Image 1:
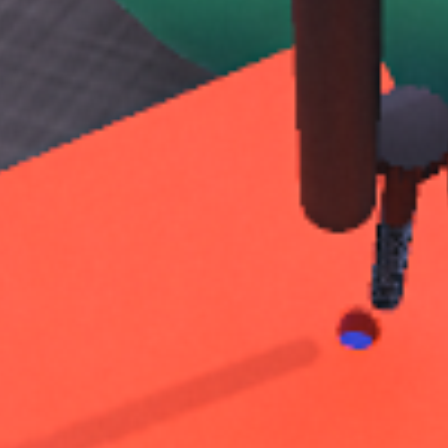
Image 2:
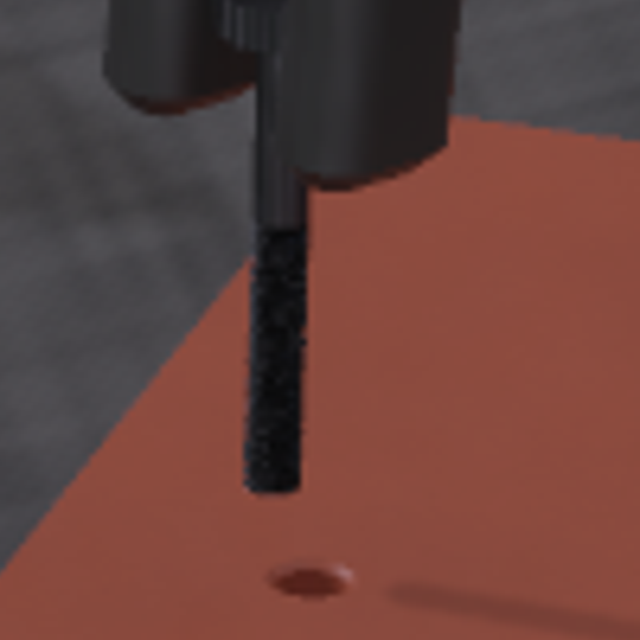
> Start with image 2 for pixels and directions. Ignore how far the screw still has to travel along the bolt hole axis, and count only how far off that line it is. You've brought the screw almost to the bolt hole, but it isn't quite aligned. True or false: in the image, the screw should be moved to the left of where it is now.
False

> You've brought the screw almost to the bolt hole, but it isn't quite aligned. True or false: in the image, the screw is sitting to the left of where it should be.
True

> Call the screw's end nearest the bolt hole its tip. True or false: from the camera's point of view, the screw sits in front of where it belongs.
False
